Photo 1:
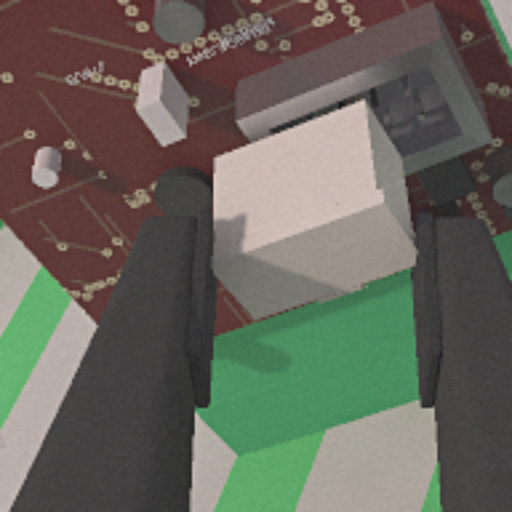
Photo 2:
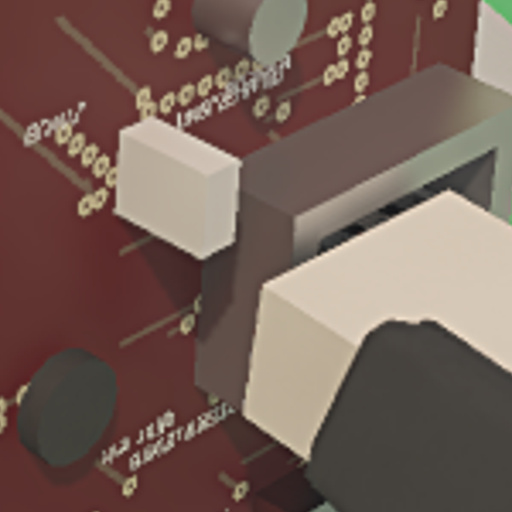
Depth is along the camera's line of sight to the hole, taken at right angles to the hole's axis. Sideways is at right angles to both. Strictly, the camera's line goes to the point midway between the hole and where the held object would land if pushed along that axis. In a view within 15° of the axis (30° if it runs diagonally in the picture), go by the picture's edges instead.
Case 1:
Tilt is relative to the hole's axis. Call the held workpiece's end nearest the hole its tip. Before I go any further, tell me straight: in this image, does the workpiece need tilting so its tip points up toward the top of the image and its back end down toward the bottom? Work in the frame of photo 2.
No
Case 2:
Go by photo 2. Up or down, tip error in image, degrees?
Up 4°
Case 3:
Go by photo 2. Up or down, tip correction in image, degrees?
Down 4°
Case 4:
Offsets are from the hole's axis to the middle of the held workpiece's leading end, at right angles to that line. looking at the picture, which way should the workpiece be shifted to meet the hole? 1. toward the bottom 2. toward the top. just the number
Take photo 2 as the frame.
2
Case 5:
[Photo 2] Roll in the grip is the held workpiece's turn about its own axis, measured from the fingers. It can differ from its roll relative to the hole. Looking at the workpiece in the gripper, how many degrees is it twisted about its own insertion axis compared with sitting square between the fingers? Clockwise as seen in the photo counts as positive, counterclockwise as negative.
-26°
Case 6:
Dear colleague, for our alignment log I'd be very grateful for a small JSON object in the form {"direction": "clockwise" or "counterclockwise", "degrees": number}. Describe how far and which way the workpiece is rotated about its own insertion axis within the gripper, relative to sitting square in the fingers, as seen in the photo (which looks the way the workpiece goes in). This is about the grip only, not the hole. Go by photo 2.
{"direction": "counterclockwise", "degrees": 26}
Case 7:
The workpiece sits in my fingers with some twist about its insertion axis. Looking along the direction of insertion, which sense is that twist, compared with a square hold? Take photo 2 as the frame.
Counterclockwise
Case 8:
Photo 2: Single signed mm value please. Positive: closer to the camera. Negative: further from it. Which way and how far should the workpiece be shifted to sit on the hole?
-6.4
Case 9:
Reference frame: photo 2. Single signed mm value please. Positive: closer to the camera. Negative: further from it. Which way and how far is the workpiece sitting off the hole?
6.4
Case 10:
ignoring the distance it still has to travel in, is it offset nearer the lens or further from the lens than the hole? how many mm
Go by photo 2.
nearer the lens, 6.4 mm
